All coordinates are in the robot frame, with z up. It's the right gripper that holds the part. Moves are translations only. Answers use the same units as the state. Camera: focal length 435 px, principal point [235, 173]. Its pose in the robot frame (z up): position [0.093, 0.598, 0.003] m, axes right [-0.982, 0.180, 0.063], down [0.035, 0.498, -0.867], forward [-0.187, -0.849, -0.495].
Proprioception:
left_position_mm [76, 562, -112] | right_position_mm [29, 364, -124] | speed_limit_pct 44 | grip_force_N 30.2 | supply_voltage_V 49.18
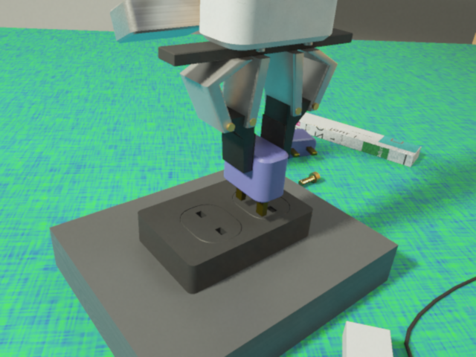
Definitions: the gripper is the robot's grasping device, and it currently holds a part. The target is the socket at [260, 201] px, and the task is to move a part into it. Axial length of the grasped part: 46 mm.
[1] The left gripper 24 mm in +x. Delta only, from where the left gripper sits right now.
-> [24, 0, 0]
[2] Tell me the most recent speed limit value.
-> 44%
